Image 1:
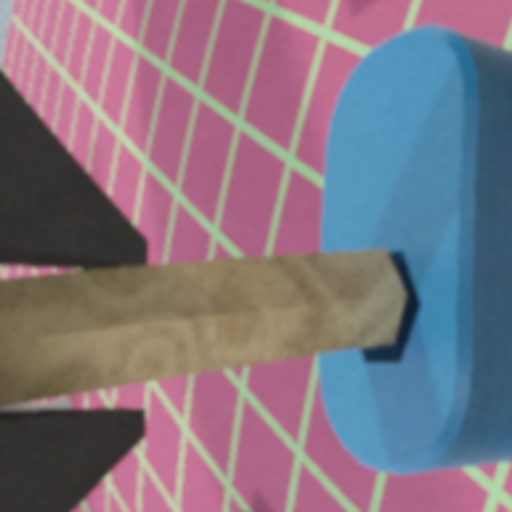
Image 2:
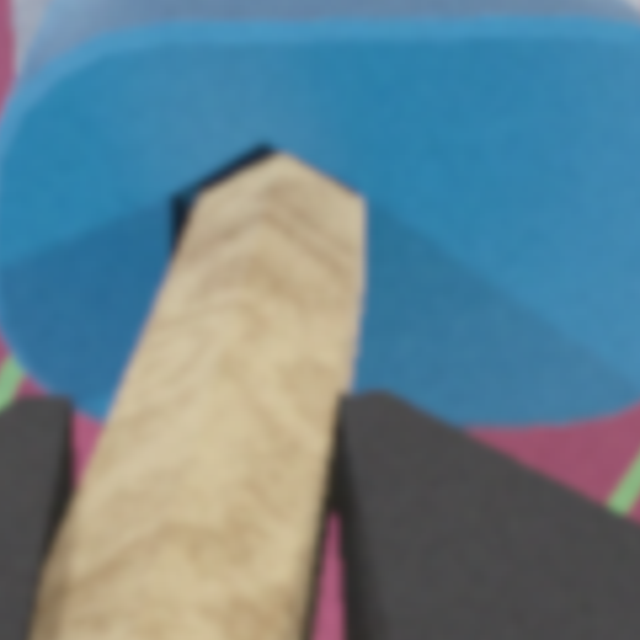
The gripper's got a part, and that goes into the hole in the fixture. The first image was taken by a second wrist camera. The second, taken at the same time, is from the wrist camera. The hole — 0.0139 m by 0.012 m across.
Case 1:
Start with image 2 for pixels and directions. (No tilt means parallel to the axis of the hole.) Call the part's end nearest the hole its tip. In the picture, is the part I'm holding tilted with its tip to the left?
No
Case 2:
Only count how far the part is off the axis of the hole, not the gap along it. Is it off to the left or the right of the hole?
right
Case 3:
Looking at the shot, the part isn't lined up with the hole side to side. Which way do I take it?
Left
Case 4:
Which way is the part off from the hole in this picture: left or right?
right
